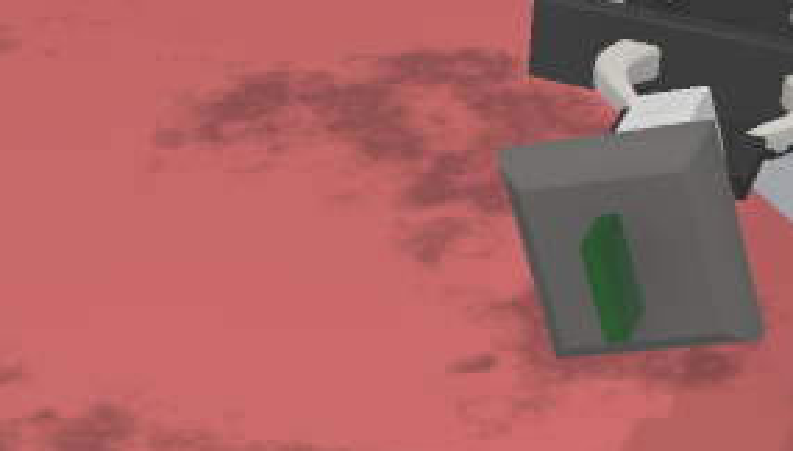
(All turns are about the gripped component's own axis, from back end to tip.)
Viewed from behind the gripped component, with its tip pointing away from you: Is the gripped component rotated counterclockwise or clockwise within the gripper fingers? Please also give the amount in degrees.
Clockwise, 21.4°
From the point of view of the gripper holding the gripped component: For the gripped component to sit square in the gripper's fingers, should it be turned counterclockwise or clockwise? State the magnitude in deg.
Counterclockwise, 21.4°
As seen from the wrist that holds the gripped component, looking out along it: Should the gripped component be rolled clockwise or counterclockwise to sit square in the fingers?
Counterclockwise
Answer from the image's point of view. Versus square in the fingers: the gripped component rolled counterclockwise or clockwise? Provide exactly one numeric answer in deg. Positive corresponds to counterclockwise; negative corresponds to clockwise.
21.4
